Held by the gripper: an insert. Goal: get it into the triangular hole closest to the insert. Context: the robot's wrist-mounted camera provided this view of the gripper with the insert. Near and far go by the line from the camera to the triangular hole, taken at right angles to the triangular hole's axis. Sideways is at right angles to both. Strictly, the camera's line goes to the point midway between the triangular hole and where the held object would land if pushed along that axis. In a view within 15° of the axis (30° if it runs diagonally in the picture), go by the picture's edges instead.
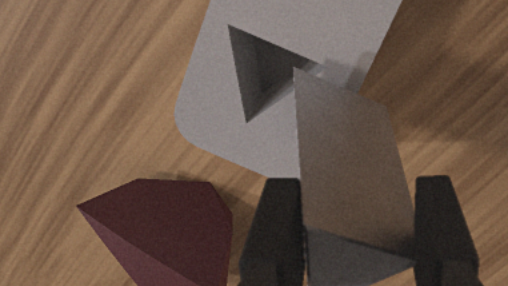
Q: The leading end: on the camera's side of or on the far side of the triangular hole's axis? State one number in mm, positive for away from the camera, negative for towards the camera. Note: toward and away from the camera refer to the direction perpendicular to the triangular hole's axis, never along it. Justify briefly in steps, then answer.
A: Leading end at [325, 108], triangular hole at [266, 72]
Gap along the axis ≈ 4.0 mm
Pushed straight in, it lands at [327, 102]
Its miss has a component of 5.1 px away from the camera
Scale that way ≈ 3.32 px/mm
Offset = 5.1 / 3.32 = 1.5 mm
Answer: +1.5

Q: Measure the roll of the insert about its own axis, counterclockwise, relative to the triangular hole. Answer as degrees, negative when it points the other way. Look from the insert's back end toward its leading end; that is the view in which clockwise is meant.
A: -7

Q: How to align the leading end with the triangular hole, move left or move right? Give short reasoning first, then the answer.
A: Leading end at [325, 108], triangular hole at [266, 72]
Gap along the axis ≈ 4.0 mm
Pushed straight in, it lands at [327, 102]
Its miss has a component of 67.4 px right
Scale that way ≈ 3.6 px/mm
Offset = 67.4 / 3.6 = 18.7 mm
Answer: left

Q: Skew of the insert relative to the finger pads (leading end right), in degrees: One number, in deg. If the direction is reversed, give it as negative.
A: -7

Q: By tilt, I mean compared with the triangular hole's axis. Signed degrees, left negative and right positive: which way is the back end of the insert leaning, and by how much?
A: +15°

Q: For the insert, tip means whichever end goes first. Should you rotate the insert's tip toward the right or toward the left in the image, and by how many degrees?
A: Toward the right, 15°

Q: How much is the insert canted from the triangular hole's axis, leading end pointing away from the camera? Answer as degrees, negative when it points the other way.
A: -9

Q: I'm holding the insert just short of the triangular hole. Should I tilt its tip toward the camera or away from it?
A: Away from the camera.

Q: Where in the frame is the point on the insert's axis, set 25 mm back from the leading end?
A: [334, 171]

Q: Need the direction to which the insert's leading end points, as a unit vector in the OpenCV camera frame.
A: [-0.11, -0.58, 0.81]

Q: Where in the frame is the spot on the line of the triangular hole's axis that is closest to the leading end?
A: [263, 77]

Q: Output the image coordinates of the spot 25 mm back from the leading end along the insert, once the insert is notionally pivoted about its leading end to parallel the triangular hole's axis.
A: [314, 150]

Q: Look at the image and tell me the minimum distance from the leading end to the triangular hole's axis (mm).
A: 18.8
